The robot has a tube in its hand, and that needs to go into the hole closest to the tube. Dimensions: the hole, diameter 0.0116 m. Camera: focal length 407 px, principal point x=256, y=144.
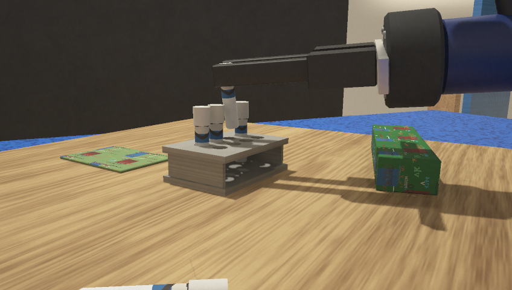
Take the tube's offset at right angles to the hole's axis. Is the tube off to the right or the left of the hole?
It's off to the right.
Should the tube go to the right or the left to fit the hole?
It should go to the left.
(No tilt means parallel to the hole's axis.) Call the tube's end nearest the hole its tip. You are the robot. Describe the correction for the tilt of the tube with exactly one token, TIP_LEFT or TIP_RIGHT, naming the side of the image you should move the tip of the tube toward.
TIP_LEFT
